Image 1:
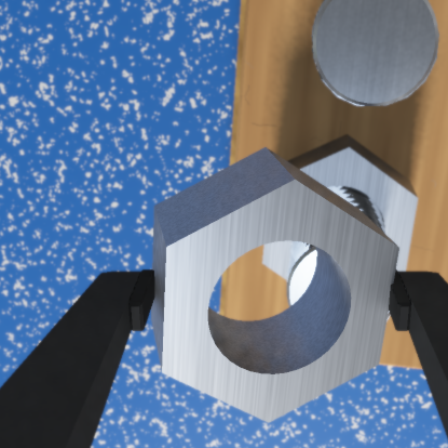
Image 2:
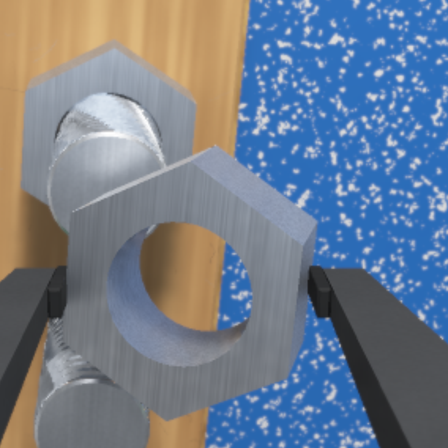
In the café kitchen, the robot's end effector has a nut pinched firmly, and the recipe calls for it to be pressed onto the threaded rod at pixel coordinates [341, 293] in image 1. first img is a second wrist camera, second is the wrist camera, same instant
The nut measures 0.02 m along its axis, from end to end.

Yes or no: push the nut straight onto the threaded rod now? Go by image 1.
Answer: No. Tilt the nut's rear end 17 degrees left and 3 degrees closer to the camera, pivoting on its leading end. Move the nut 17.7 mm right and 9.5 mm farther from the camera. Then push it straight on.
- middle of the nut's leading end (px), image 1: (254, 263)
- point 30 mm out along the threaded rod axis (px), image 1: (344, 357)
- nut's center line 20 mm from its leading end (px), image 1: (280, 309)
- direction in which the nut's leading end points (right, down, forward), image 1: [-0.23, -0.43, 0.87]
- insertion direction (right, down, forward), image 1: [0.07, -0.38, 0.92]
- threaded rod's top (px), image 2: (108, 192)
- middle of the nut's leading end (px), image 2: (204, 266)
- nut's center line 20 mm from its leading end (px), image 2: (178, 294)
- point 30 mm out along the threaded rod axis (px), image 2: (109, 236)
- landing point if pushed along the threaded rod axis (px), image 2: (198, 245)
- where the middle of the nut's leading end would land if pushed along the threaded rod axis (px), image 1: (260, 242)

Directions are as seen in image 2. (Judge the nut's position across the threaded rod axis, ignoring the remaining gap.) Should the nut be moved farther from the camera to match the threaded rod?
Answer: No

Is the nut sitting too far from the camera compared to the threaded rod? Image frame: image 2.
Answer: Yes
